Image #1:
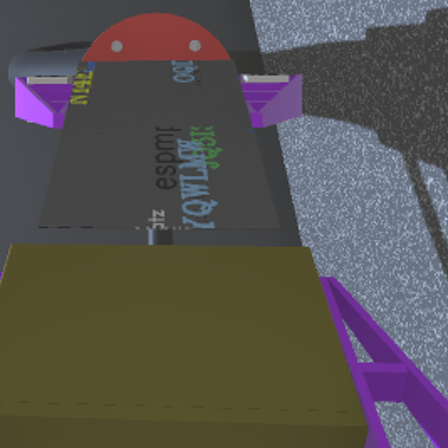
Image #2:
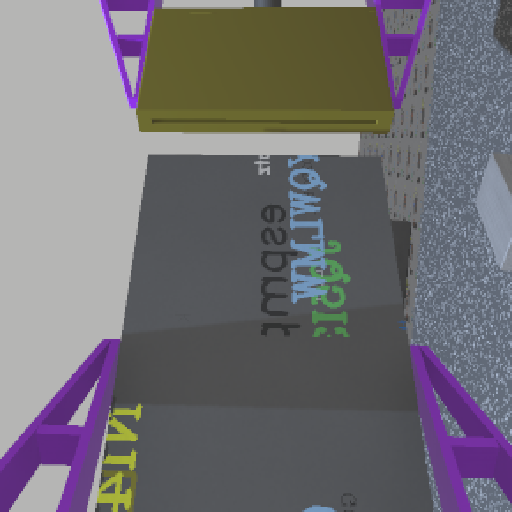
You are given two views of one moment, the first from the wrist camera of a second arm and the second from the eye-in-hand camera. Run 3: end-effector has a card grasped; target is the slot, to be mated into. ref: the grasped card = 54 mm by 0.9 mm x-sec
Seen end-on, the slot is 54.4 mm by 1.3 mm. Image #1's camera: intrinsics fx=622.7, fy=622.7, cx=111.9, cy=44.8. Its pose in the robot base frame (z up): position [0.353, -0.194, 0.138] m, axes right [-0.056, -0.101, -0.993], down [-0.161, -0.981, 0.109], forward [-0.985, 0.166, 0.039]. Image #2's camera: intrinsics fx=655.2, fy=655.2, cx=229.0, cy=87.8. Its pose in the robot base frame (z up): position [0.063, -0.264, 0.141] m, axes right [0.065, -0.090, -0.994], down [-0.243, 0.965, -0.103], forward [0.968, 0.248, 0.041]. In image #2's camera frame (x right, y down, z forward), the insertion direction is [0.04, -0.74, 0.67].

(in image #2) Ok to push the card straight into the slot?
Yes. It's lined up and straight, so slide it straight in.
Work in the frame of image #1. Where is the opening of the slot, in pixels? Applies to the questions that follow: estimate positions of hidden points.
(158,261)
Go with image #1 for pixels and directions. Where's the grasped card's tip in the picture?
(157,228)
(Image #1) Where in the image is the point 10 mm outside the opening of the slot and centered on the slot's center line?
(157,228)
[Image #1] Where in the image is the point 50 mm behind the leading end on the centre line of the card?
(156,114)
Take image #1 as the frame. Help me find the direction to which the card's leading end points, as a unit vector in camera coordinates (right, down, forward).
[-0.06, 0.41, -0.91]
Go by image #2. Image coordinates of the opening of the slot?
(263,122)
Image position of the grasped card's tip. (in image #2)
(263,155)
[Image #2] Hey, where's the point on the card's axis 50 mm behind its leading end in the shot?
(263,378)
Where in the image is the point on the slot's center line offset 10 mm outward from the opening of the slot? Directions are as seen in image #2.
(263,155)
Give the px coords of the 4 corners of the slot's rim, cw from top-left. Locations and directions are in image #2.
(156,119), (372,120), (372,124), (157,123)
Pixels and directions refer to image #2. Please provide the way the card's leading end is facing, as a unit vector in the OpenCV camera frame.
[0.04, -0.74, 0.67]
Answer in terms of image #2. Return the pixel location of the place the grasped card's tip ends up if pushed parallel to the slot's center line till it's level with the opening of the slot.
(263,122)
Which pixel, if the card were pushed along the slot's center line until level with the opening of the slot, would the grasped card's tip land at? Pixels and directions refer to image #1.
(158,261)
